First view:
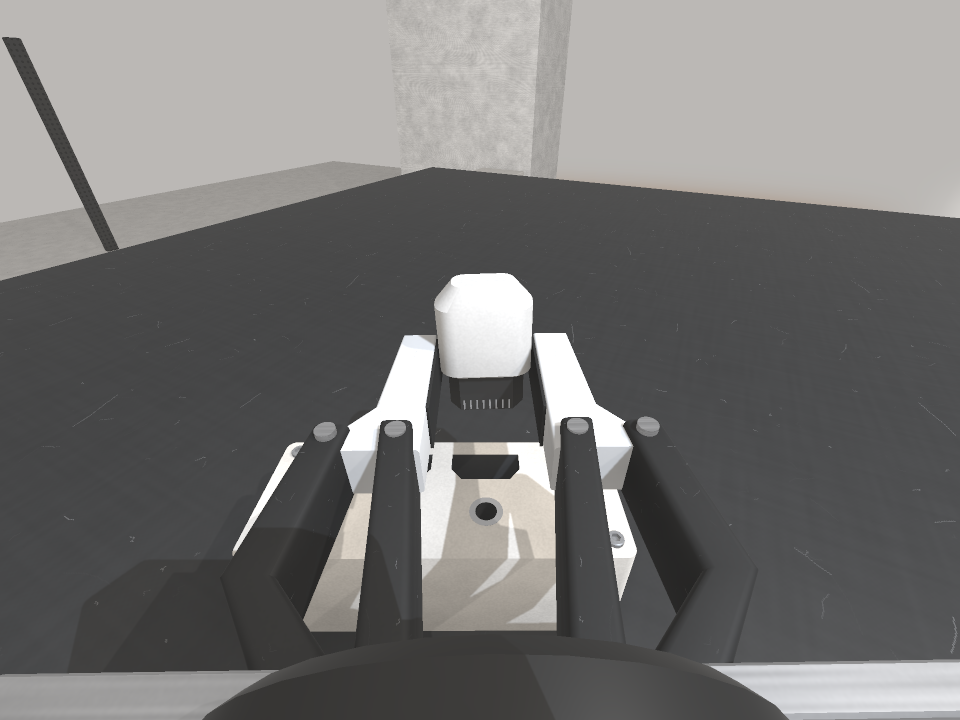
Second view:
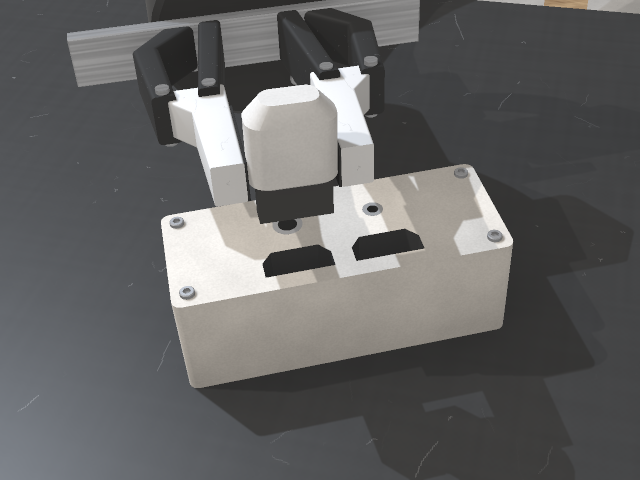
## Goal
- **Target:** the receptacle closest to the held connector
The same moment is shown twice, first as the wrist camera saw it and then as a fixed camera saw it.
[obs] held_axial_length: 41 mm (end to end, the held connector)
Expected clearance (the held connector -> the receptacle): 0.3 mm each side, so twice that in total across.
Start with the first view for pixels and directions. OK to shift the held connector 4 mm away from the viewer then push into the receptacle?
No. That move goes the wrong way. Swing the held connector's top 2° to the right, pivoting on its tip. Move the held connector 4 mm toward the viewer. Then push it straight in.
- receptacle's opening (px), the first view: (485, 466)
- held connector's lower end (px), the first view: (486, 398)
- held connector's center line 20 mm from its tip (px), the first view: (485, 346)
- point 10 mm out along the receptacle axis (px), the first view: (485, 445)
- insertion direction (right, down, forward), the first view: [-0.01, 0.84, 0.55]
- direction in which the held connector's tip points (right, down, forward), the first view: [0.03, 0.83, 0.56]
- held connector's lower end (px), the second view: (293, 208)
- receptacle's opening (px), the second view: (297, 259)
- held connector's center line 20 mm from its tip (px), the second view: (291, 155)
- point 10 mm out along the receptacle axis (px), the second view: (295, 237)
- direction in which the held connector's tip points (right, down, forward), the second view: [0.02, 0.75, 0.66]
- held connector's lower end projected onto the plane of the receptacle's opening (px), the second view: (299, 268)
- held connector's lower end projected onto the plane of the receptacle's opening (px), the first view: (486, 457)

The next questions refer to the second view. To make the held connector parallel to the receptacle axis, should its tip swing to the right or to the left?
right

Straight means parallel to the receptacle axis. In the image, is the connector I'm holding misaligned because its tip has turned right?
No
